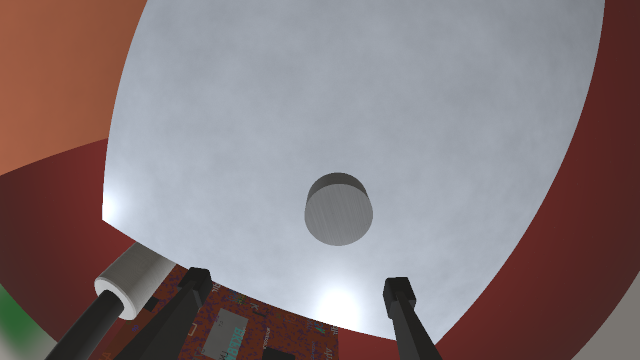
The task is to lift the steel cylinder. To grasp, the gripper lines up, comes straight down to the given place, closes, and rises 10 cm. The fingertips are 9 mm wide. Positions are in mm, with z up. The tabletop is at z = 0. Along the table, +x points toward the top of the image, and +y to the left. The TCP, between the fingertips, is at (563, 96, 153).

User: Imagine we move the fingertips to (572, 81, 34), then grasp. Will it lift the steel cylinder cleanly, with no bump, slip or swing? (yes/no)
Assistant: no

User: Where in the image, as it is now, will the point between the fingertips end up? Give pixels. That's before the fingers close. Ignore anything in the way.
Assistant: (327, 183)

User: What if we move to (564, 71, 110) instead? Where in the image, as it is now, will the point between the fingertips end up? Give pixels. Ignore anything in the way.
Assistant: (346, 238)

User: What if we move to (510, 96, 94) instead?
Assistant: (306, 289)

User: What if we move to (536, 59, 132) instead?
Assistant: (366, 298)

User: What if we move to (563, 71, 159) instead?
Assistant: (352, 295)
